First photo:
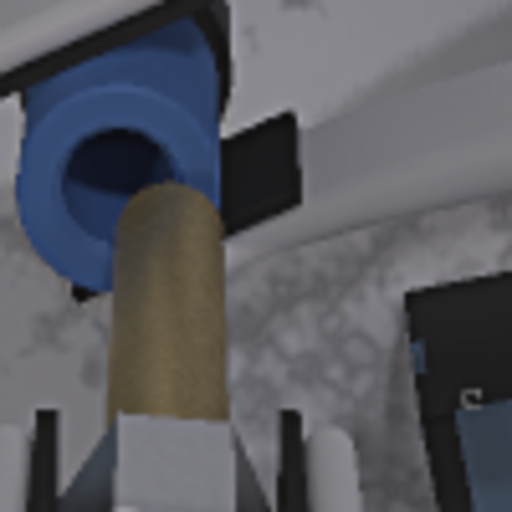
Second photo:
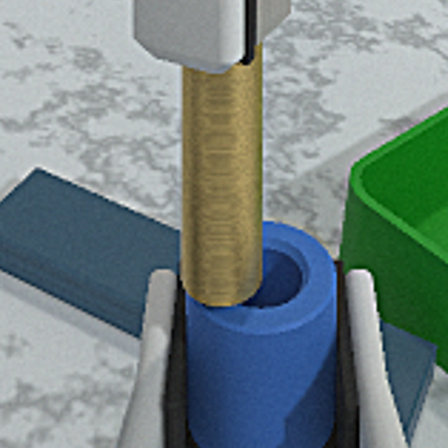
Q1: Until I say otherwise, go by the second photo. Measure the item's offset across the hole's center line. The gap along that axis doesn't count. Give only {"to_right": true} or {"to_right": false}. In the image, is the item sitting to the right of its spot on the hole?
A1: {"to_right": false}
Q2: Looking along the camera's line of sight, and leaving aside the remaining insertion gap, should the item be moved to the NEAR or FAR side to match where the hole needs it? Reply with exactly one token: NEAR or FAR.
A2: FAR
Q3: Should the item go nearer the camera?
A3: No
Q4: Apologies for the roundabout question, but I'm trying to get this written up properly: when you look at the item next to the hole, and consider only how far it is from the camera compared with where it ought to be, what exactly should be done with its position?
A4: Move it farther from the camera
